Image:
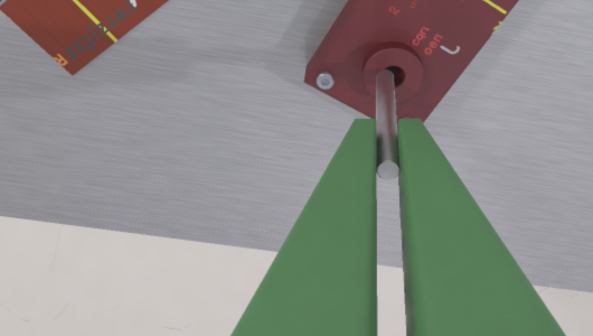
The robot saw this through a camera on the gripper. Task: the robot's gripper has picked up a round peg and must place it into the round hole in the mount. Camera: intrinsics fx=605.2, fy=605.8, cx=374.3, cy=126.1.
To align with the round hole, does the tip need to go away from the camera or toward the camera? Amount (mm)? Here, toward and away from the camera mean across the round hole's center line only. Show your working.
Tip at [384, 77], round hole at [393, 77]
Gap along the axis ≈ 0.3 mm
Pushed straight in, it lands at [384, 76]
Its miss has a component of 1.2 px toward the camera
Scale that way ≈ 2.73 px/mm
Offset = 1.2 / 2.73 = 0.4 mm
Answer: Away, 0.4 mm

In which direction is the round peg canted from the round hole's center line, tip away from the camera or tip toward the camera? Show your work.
Tip at [384, 77]
50 mm back along its center line: [387, 156]
If it were straight, that would be at [393, 163]
The difference has a component of 7.8 px toward the camera
At about 3.22 px/mm, that's 7.8 / 3.22 = 2.4 mm
Its rear end leans asin(2.4 / 50) = 3° that way, so its tip points away from the camera
Answer: Away

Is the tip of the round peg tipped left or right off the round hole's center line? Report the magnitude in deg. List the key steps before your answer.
Tip at [384, 77]
50 mm back along its center line: [387, 156]
If it were straight, that would be at [393, 163]
The difference has a component of 4.9 px left
At about 3.89 px/mm, that's 4.9 / 3.89 = 1.3 mm
Its rear end leans asin(1.3 / 50) = 1° that way, so its tip points right
Answer: Right, 1°

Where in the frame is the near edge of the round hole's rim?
[392, 66]

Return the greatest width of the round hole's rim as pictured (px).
23 px

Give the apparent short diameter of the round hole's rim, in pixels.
21 px

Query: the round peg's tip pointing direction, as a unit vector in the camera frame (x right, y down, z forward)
[0.00, -0.48, 0.88]
